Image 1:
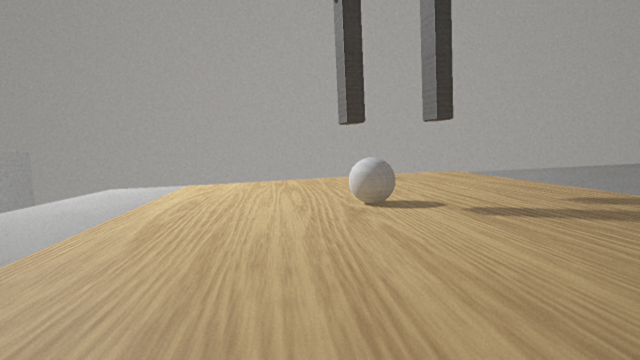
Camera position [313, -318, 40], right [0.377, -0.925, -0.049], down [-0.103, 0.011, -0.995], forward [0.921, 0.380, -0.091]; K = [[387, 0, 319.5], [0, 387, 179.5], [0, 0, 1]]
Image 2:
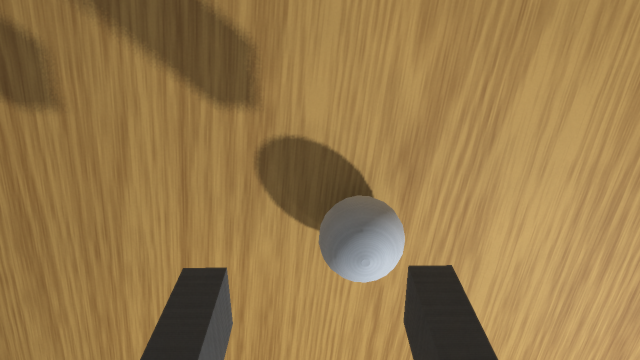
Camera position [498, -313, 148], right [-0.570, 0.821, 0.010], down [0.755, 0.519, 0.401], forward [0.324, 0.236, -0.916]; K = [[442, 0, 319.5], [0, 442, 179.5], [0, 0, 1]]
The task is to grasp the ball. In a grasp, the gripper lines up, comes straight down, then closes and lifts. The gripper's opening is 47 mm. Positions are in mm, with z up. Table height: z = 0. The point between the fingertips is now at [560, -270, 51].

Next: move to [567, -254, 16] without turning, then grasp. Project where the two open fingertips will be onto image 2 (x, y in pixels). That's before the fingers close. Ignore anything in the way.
[274, 265] and [406, 264]

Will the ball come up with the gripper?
Yes.
